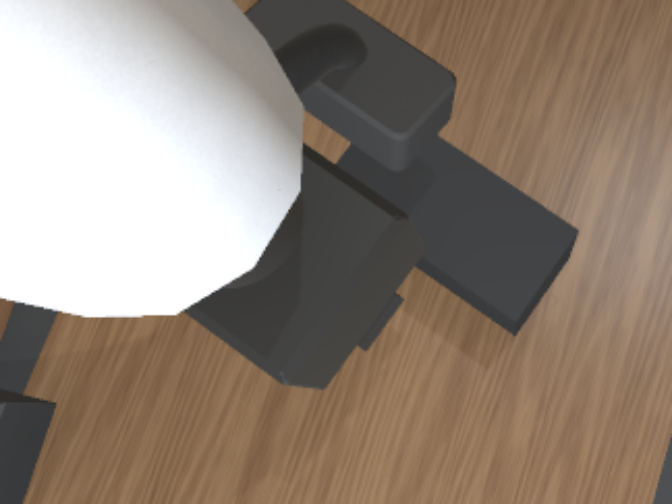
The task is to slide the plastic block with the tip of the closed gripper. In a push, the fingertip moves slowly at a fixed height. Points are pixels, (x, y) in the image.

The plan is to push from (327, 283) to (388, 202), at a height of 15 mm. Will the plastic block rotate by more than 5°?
Yes.
